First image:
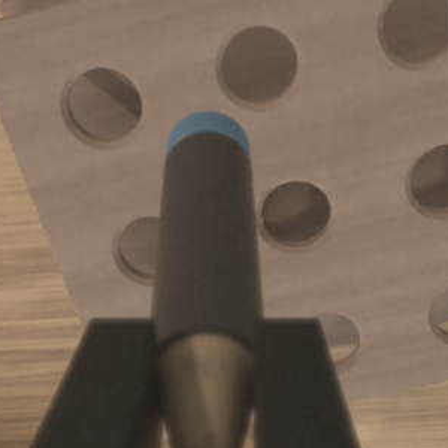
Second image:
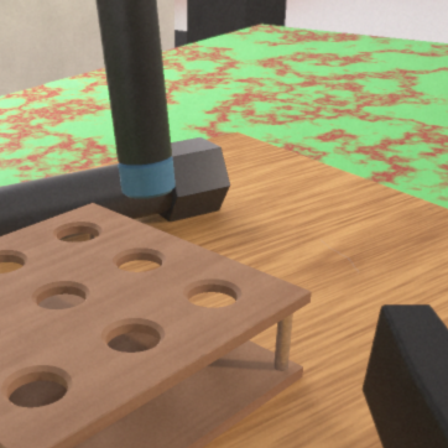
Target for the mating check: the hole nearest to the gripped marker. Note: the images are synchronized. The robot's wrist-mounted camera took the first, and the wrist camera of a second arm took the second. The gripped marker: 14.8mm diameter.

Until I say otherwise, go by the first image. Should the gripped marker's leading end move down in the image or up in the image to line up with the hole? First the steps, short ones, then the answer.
Leading end at (208,148), hole at (259,67)
Gap along the axis ≈ 41.3 mm
Pushed straight in, it lands at (216,88)
Its miss has a component of 20.8 px down in the image
Scale that way ≈ 4.74 px/mm
Offset = 20.8 / 4.74 = 4.4 mm
=> Up

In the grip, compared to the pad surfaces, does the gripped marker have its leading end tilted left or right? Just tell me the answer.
Left

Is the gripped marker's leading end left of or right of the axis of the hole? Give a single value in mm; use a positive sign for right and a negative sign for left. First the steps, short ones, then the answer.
Leading end at (208,148), hole at (259,67)
Gap along the axis ≈ 41.3 mm
Pushed straight in, it lands at (216,88)
Its miss has a component of 43.8 px left
Scale that way ≈ 4.67 px/mm
Offset = 43.8 / 4.67 = 9.4 mm
=> -9.4

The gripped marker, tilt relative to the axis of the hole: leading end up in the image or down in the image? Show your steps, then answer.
Leading end at (208,148)
50 mm back along its center line: (207,305)
If it were straight, that would be at (191,269)
The difference has a component of 36.2 px down in the image
At about 6.79 px/mm, that's 36.2 / 6.79 = 5.3 mm
Its tail end leans asin(5.3 / 50) = 6° that way, so its leading end points up in the image
=> Up

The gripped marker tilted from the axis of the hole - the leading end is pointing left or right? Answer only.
Left

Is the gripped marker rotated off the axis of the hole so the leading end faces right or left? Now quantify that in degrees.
Left, 2°
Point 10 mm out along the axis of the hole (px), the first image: (260,79)
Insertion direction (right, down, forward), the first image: [0.00, -0.51, 0.86]
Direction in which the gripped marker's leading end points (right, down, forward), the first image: [-0.04, -0.60, 0.80]
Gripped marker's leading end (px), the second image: (148,191)
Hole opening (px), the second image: (132,334)
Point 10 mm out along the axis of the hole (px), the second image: (131,305)
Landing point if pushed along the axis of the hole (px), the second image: (153,319)

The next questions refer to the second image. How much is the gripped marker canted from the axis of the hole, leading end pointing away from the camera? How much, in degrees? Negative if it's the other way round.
-4

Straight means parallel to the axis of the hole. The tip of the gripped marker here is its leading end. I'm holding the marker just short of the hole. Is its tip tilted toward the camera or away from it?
Toward the camera.
